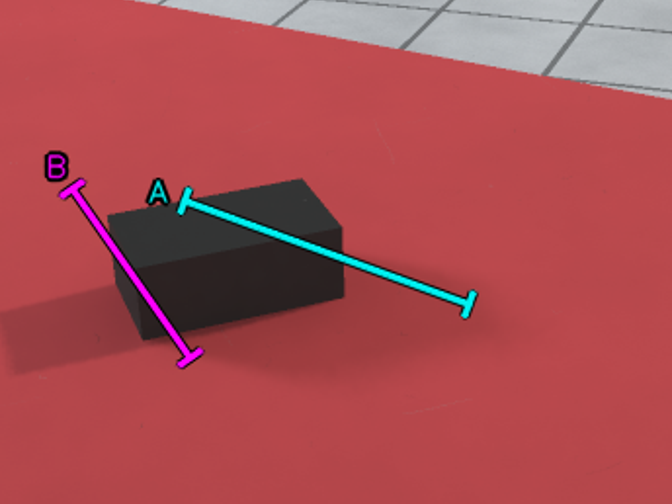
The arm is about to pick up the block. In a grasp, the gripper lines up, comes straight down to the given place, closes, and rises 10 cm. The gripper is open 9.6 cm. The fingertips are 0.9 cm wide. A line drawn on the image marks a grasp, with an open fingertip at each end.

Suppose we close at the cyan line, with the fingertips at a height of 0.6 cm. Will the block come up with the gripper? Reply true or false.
false
